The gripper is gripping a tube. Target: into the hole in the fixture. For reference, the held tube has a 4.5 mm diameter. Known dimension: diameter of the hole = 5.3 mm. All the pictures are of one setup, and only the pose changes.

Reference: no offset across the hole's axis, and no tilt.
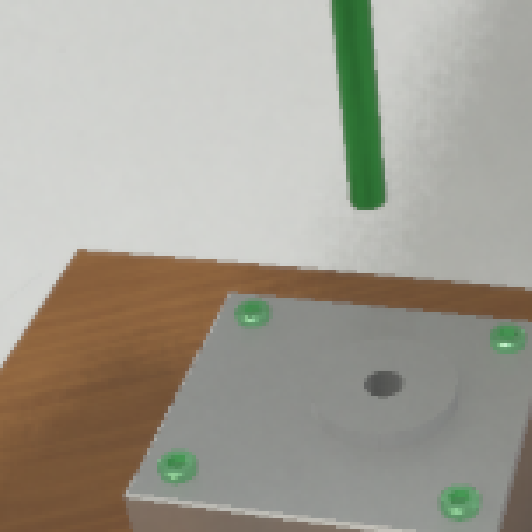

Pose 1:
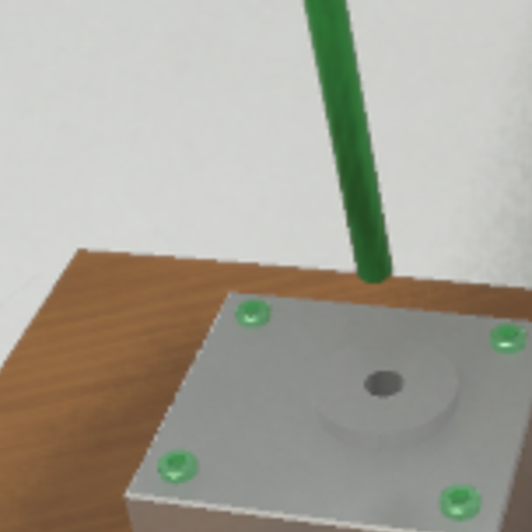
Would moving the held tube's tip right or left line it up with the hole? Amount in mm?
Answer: 0 mm

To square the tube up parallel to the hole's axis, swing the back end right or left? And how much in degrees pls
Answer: 4 deg right

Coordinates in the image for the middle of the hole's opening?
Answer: [384, 383]

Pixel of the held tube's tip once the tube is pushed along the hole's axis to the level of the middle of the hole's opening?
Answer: [385, 395]

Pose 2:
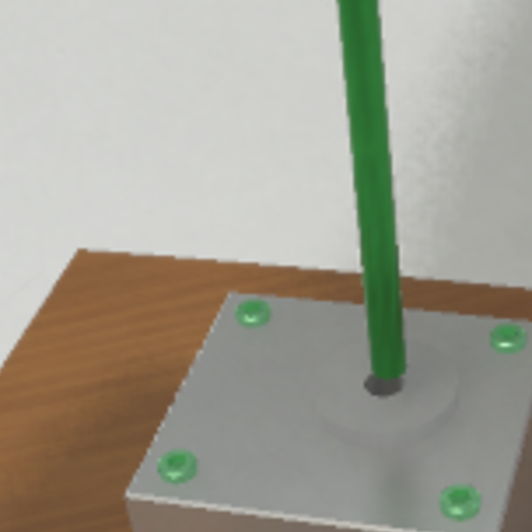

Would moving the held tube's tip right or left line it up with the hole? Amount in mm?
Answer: 1 mm left

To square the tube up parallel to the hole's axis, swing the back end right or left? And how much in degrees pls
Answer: 0 deg

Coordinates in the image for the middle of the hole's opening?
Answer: [384, 383]

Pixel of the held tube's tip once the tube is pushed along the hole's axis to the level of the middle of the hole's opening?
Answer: [392, 408]

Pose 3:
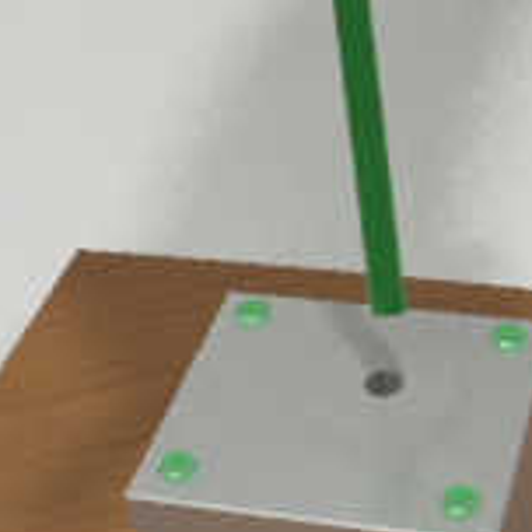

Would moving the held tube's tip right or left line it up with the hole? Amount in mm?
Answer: 1 mm left

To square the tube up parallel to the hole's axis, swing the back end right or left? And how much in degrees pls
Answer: 2 deg right

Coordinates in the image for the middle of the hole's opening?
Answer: [384, 383]

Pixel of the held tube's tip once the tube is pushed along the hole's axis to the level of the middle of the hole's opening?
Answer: [394, 378]

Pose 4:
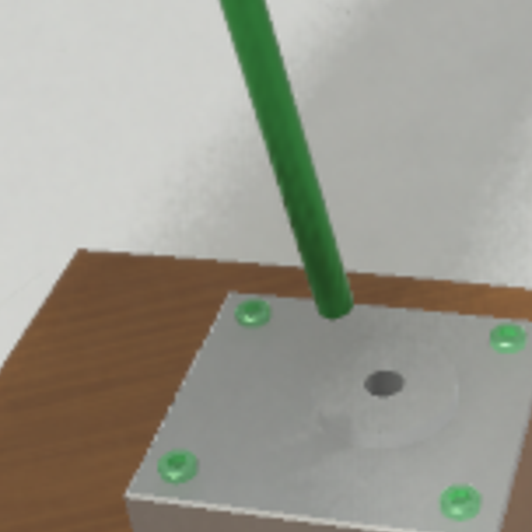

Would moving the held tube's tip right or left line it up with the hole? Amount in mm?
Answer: 5 mm right

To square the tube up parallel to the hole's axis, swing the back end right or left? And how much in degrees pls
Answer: 7 deg right

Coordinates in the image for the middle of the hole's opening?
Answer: [384, 383]

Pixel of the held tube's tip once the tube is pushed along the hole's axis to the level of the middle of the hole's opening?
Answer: [348, 426]

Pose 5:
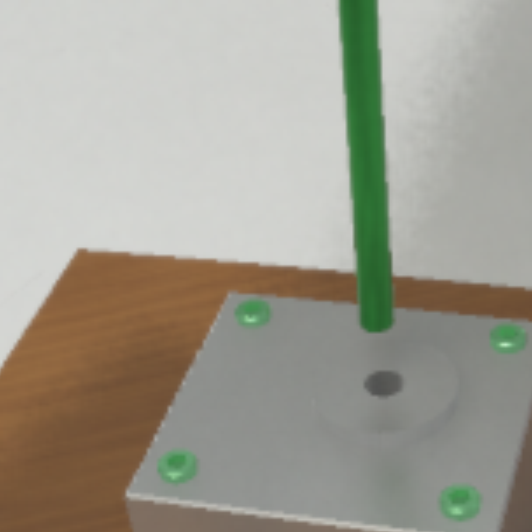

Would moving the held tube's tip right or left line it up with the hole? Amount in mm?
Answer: 0 mm

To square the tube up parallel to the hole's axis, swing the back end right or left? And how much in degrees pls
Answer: 1 deg left

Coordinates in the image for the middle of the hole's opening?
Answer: [384, 383]

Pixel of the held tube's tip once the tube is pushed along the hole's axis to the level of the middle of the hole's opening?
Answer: [381, 375]

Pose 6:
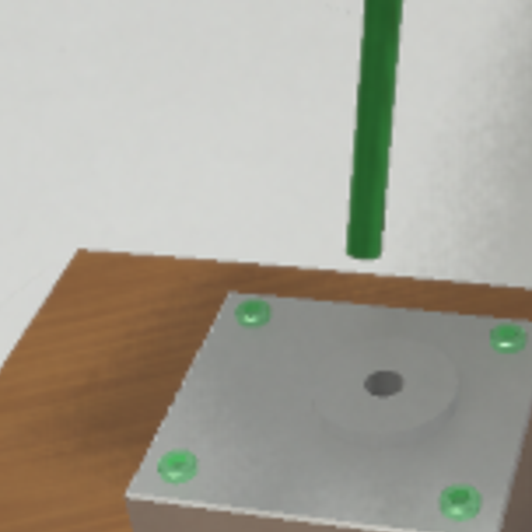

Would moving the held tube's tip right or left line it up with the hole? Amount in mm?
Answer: 1 mm right

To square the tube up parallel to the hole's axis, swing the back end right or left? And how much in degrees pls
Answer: 9 deg left

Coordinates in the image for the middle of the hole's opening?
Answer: [384, 383]

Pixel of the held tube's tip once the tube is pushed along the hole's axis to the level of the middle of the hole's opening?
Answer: [375, 380]

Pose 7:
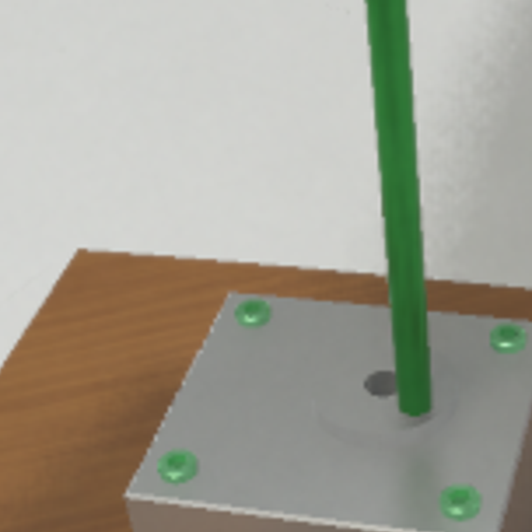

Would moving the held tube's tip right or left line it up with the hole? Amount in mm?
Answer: 4 mm left

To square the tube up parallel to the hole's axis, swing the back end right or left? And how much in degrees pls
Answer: 0 deg

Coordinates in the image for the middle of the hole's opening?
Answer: [384, 383]

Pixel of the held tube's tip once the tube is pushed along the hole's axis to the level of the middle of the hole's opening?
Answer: [415, 409]
